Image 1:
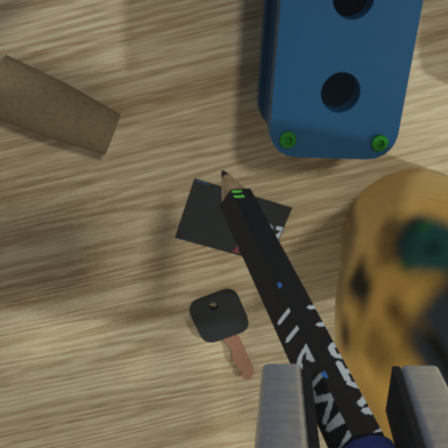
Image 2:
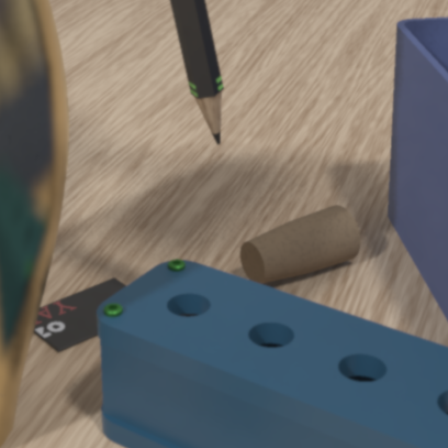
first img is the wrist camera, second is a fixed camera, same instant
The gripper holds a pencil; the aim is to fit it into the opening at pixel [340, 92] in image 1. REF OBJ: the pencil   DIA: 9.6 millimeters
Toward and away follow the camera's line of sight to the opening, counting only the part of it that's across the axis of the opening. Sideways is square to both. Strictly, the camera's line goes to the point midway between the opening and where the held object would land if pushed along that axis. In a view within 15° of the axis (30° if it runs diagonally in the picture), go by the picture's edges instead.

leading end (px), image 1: (223, 171)
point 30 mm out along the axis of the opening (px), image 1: (366, 122)
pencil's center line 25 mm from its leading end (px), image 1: (247, 222)
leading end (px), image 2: (218, 144)
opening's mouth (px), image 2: (188, 304)
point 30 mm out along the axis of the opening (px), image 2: (186, 201)
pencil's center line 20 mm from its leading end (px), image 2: (205, 81)
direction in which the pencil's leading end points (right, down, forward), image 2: [0.20, 0.90, 0.40]
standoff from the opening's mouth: 29.8 mm
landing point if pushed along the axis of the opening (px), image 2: (219, 237)
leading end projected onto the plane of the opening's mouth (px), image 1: (216, 136)
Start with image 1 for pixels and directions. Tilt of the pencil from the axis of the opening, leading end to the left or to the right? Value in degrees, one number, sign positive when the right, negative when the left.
-5
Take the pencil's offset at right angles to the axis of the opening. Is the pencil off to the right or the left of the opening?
It's off to the left.
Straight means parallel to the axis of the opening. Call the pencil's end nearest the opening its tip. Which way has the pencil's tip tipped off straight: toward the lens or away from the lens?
Toward the lens, by 10°.
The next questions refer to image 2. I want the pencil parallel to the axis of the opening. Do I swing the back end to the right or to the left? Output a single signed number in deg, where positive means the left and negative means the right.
-11
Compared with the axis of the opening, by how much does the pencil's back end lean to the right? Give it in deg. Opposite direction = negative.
-11
